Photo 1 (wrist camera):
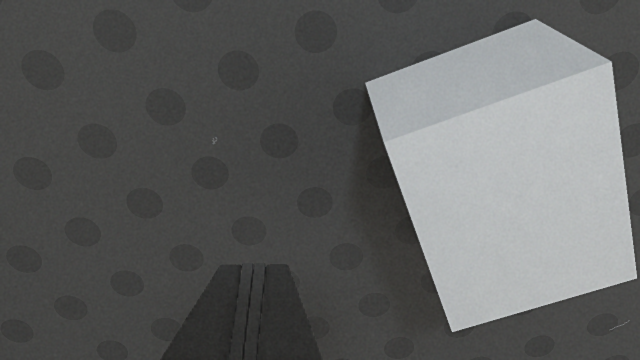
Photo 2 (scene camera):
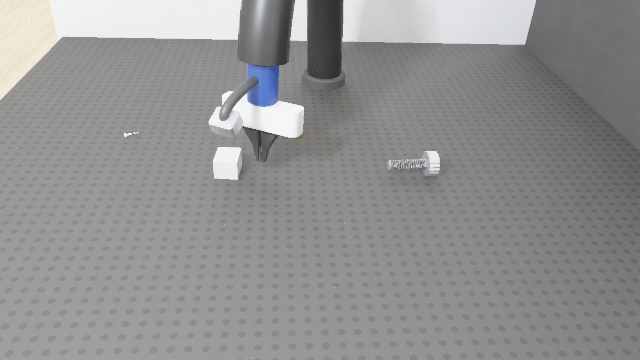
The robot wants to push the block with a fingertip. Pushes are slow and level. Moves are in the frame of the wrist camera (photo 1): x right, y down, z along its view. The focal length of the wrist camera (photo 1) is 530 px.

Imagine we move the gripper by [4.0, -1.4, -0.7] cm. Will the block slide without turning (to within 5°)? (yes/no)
yes

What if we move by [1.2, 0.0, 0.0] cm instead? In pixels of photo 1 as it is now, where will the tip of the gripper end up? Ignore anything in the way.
[315, 274]

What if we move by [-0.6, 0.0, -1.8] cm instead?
[203, 294]

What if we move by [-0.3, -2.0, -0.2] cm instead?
[236, 172]

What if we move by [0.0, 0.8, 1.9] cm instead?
[265, 292]

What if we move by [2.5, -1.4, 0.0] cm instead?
[378, 204]

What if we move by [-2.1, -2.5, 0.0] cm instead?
[148, 147]
